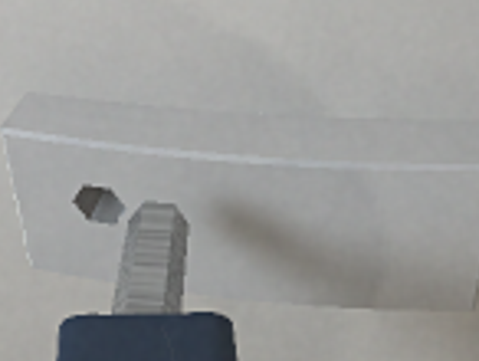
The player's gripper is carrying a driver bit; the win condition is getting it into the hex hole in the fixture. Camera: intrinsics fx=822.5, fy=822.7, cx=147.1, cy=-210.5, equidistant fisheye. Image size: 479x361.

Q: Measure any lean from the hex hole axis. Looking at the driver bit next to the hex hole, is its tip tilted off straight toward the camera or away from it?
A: Its tip is tilted off away from the camera.
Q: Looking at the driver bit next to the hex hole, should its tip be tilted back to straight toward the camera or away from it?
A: Its tip should be tilted back toward the camera.
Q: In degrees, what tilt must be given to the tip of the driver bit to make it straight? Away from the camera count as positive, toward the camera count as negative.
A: -8°
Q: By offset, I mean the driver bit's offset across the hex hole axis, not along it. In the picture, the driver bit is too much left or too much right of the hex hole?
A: Too much right
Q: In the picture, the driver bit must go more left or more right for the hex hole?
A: More left
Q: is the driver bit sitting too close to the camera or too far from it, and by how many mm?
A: too close to the camera, 10.4 mm
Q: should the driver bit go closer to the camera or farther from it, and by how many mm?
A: farther from the camera, 10.4 mm
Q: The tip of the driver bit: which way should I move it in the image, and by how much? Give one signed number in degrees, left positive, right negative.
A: -8°
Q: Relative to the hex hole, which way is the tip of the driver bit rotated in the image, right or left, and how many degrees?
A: Left, 8 degrees
